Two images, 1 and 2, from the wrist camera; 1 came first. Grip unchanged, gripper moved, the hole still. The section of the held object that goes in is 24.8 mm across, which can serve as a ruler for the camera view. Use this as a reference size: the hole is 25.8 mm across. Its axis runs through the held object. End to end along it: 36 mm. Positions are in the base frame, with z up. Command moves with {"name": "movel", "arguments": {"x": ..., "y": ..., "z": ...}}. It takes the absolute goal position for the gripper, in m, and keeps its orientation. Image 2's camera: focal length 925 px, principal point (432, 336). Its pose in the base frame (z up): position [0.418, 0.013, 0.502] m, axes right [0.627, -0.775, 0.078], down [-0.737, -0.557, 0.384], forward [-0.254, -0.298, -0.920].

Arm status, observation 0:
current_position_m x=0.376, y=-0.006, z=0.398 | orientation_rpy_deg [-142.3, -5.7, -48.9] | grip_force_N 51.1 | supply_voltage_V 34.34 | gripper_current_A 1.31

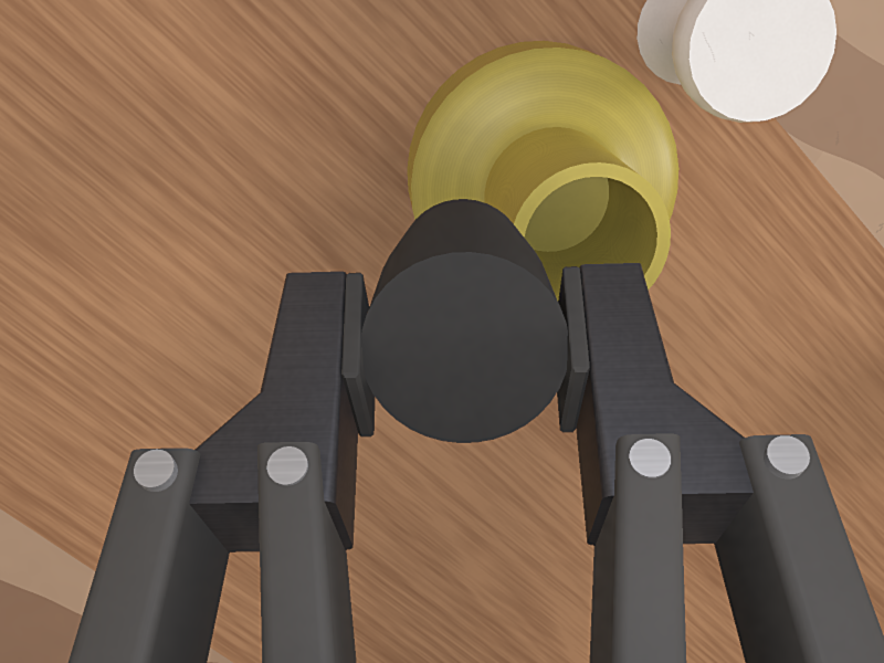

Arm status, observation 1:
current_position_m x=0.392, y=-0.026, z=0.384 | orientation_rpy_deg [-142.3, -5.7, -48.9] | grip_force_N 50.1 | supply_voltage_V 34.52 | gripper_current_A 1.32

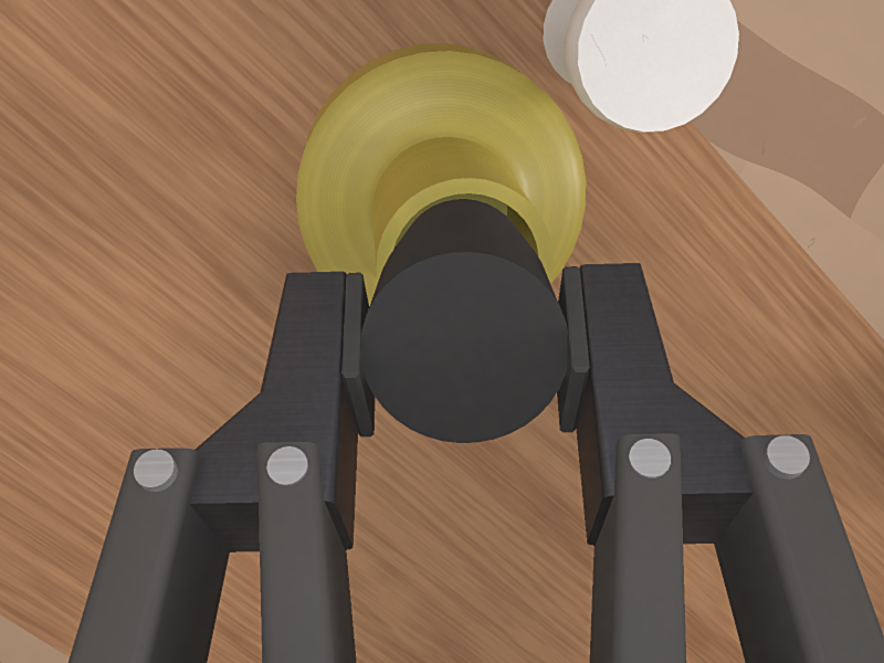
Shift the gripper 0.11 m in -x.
{"name": "movel", "arguments": {"x": 0.282, "y": -0.026, "z": 0.384}}
